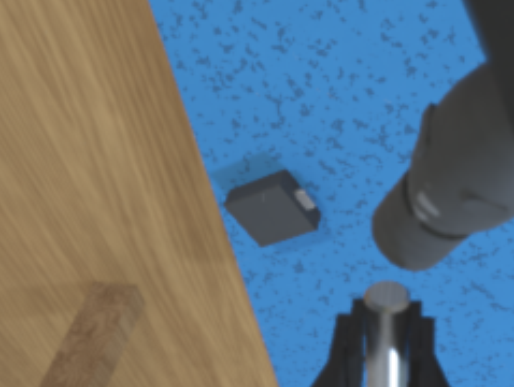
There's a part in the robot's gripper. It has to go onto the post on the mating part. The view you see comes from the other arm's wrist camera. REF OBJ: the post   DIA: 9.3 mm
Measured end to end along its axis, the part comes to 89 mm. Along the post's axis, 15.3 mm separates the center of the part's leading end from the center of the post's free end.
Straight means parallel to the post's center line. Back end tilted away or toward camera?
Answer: toward
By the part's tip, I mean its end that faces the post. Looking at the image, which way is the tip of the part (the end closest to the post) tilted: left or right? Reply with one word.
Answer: left
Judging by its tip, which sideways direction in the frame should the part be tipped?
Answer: Right
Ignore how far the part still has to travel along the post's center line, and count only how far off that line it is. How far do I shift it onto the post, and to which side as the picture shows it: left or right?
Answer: 4 mm to the left
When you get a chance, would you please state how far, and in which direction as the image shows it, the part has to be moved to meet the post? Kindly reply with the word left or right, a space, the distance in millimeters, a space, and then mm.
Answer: left 4 mm
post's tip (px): (387, 293)
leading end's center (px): (409, 233)
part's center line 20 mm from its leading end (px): (461, 180)
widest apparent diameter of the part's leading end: 83 px
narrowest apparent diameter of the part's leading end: 68 px
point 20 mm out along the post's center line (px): (387, 209)
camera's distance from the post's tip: 14.1 cm
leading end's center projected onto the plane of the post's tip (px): (407, 295)
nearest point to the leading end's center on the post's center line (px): (387, 230)
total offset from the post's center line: 4 mm
